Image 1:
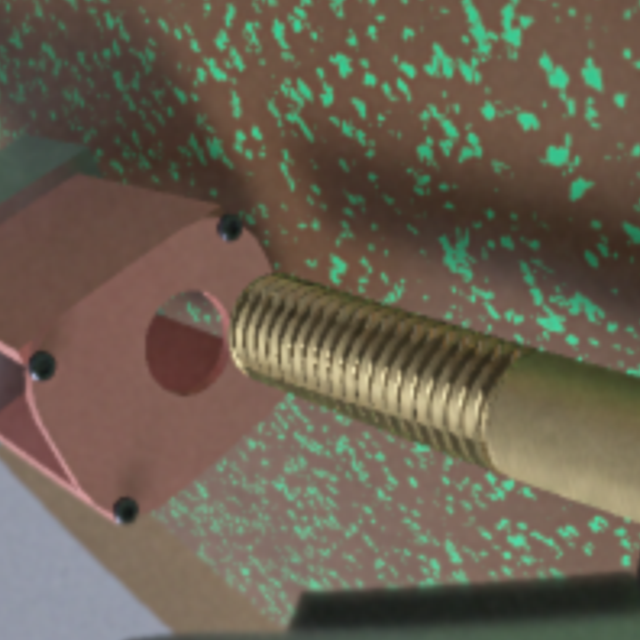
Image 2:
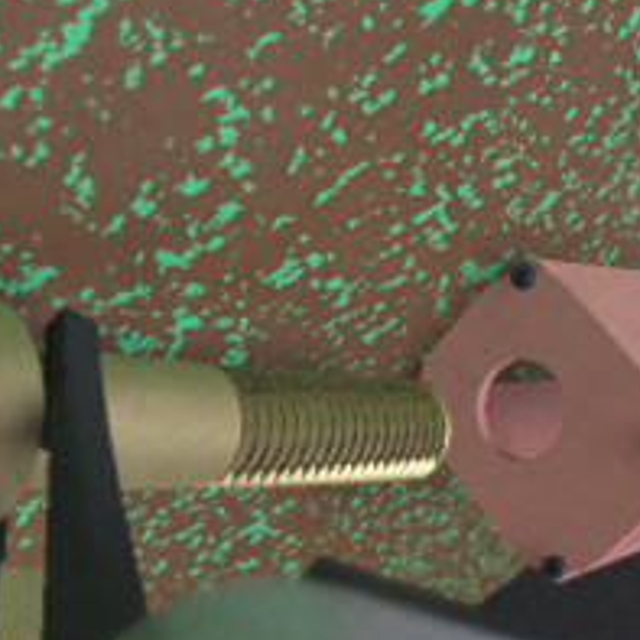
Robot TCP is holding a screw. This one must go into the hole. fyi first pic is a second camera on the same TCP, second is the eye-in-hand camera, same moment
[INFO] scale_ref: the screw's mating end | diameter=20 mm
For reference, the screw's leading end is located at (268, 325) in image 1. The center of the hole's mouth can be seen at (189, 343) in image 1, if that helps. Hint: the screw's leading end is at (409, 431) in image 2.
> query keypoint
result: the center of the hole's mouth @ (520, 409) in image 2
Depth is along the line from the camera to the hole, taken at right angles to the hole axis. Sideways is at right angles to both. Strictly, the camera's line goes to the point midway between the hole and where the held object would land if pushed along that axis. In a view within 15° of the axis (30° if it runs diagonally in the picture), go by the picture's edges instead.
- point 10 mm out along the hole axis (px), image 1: (215, 353)
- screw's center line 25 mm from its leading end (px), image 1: (361, 358)
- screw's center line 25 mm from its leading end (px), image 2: (332, 429)
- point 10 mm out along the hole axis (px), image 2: (496, 411)
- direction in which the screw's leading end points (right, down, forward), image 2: [0.75, 0.19, 0.64]
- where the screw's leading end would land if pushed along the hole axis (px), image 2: (484, 422)
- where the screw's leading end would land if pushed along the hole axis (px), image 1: (187, 298)
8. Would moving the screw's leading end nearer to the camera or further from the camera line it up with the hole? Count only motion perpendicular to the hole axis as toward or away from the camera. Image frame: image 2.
nearer
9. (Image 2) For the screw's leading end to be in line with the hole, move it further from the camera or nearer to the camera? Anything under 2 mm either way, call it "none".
nearer
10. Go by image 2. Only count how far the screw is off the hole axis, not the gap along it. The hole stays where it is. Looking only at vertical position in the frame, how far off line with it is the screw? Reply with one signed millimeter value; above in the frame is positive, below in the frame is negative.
-1.9 mm
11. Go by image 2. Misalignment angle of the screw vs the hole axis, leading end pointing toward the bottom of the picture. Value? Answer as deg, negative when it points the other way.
+4
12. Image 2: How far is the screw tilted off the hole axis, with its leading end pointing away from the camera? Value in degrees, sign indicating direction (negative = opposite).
+2
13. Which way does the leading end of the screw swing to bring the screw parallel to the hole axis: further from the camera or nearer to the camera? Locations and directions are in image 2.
nearer
